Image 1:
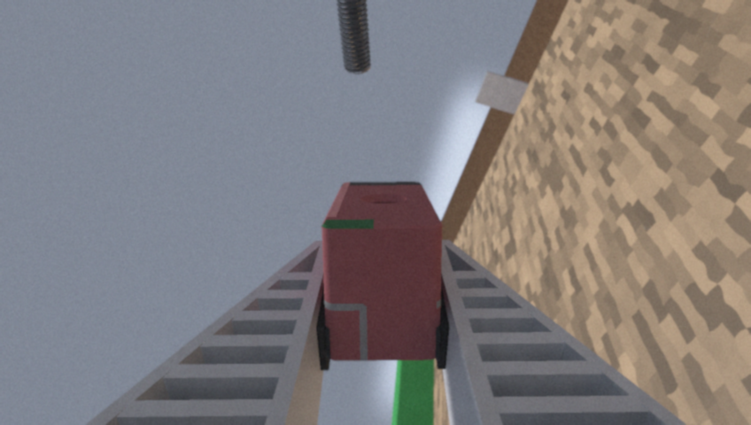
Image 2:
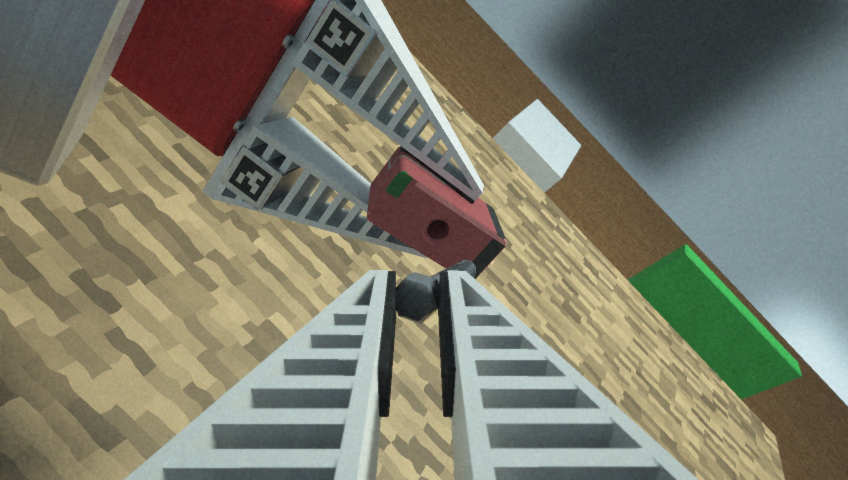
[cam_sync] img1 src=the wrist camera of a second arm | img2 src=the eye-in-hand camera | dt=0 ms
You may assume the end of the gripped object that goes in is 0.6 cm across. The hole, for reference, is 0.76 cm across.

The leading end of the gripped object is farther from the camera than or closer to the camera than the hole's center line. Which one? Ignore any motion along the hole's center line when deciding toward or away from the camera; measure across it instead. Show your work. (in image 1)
Image 1: tip at [357, 68], hole at [383, 198]
Image 2: tip at [466, 269], hole at [438, 231]
Let g be the gap along the axis, d the offset away from image 1's camera, and s the offset to the right in image 1
s ≈ -5.3 mm
In image 1 it looks 28.2 mm out along the axis: 0.98 g + 0.2 d + 0.01 s = 28.2
In image 2 it looks 6.2 mm across the axis (right is positive): 0.72 d - 0.7 s = 6.2
Solving: g = 28.1 mm, d = 3.5 mm
=> farther
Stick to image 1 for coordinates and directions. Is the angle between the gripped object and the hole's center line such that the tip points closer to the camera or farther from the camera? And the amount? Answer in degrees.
32° farther
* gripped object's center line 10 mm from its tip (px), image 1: [353, 21]
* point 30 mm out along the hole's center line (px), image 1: [382, 56]
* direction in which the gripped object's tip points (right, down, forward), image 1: [0.04, 0.69, 0.72]
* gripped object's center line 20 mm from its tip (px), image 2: [443, 282]
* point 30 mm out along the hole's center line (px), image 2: [446, 280]
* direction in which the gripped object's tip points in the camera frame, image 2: [0.35, -0.10, 0.93]
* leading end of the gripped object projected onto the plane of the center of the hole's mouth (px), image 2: [456, 225]
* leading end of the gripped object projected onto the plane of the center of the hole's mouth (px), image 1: [360, 195]
